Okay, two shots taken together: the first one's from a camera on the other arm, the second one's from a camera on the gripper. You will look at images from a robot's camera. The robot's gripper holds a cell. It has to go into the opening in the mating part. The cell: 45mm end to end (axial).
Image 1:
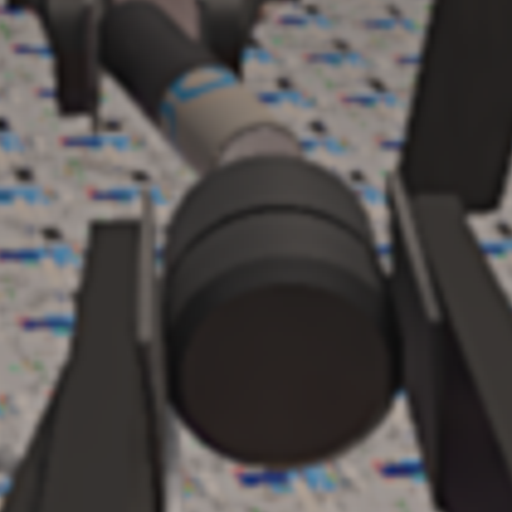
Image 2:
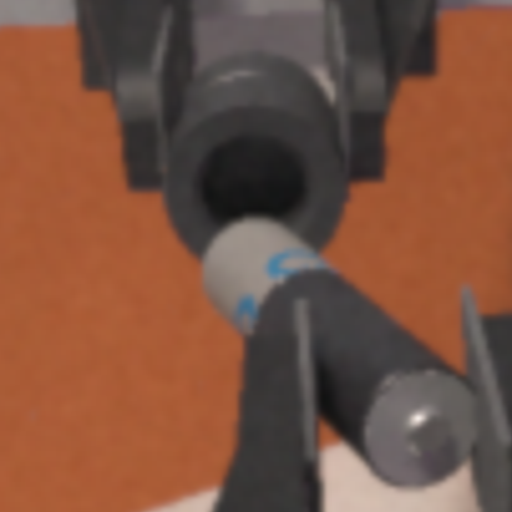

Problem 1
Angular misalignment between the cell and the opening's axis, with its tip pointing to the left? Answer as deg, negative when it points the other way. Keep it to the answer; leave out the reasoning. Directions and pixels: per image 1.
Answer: -17.6
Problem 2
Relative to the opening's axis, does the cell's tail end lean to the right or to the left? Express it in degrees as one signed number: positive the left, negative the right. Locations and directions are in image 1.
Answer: +17.6
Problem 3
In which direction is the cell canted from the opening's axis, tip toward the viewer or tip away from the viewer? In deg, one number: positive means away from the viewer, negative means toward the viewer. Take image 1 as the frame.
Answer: +4.2
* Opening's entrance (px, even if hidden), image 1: [269, 254]
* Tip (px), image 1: [260, 171]
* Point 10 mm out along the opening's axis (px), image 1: [263, 212]
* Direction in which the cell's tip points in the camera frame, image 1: [0.36, 0.46, -0.81]
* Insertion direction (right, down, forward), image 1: [0.05, 0.46, -0.88]
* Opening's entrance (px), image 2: [255, 194]
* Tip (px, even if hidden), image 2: [252, 270]
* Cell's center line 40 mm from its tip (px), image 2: [403, 411]
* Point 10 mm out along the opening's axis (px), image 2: [254, 225]
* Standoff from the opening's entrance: 0.0220 m
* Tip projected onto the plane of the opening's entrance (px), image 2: [253, 198]
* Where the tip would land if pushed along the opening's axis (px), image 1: [272, 259]
